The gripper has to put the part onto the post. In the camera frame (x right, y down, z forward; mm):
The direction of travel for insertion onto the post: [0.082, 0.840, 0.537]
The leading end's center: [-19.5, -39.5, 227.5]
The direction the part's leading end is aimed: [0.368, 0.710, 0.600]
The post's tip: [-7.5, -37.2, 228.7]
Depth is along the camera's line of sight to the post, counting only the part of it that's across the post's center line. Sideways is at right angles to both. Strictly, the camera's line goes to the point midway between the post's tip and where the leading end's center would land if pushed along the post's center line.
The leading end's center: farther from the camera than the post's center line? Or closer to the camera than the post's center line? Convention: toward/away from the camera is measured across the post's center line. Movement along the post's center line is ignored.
farther
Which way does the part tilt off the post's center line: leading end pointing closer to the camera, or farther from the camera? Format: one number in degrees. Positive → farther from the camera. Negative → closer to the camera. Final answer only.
+6
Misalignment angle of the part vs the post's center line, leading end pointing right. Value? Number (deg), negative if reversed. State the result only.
+18
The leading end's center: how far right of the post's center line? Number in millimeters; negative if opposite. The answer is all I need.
-11.7
